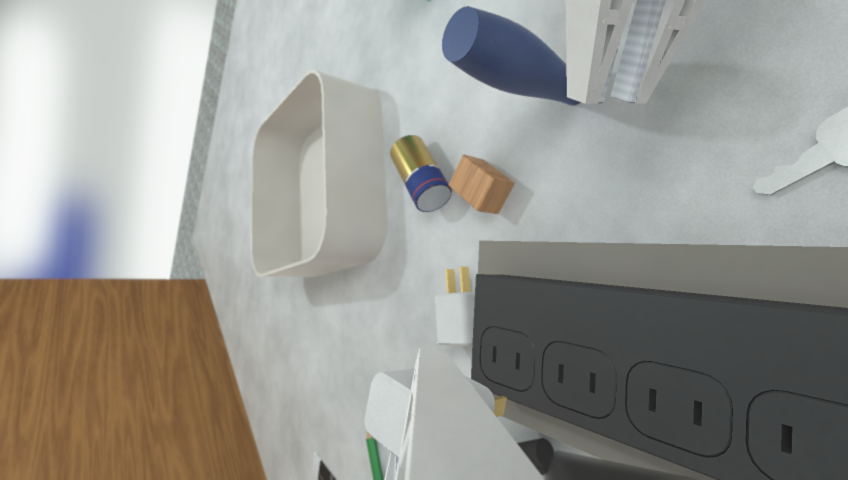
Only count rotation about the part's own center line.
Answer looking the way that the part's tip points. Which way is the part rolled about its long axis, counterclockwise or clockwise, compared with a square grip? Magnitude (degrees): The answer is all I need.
Counterclockwise, 11 degrees

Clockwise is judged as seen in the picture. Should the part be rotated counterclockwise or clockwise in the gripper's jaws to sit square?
Clockwise

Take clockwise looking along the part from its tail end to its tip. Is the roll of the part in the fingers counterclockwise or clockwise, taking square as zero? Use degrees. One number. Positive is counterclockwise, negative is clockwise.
+11

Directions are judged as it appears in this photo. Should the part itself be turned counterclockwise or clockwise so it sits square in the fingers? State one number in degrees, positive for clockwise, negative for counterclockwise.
+11
